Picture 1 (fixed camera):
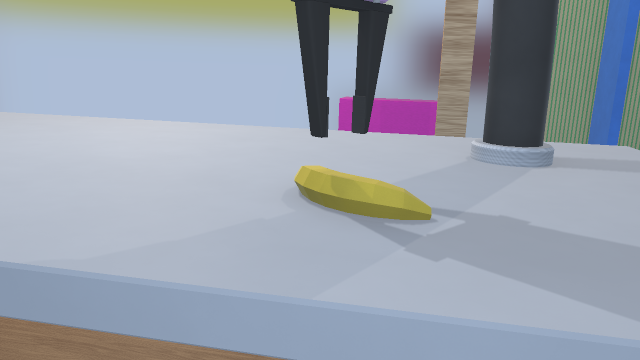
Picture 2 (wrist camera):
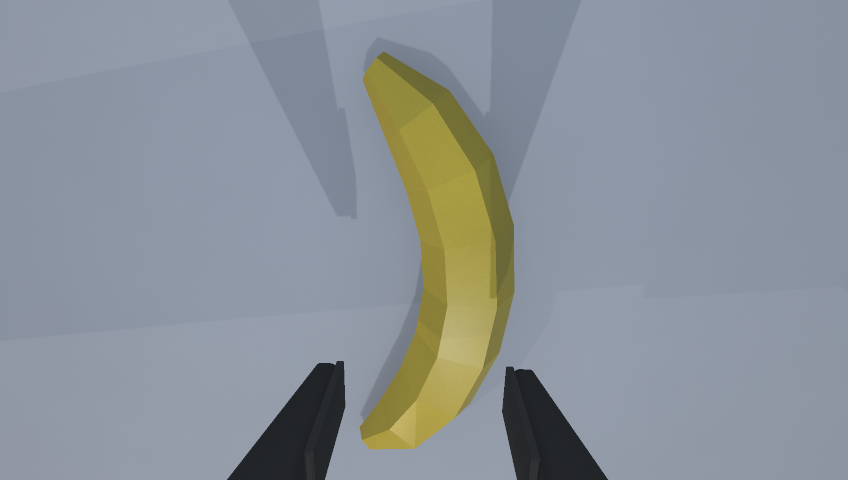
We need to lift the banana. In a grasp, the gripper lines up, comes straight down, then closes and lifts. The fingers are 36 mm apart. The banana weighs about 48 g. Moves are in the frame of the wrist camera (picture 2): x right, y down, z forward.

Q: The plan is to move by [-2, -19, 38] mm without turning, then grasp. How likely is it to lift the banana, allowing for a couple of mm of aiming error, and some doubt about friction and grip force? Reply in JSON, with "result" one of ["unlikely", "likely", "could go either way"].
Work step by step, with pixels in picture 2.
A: Open fingertips: [359, 283] and [475, 287]
Their height above the table: 8 mm
Way in: a finger hits the banana at [485, 307].
Answer: {"result": "unlikely"}
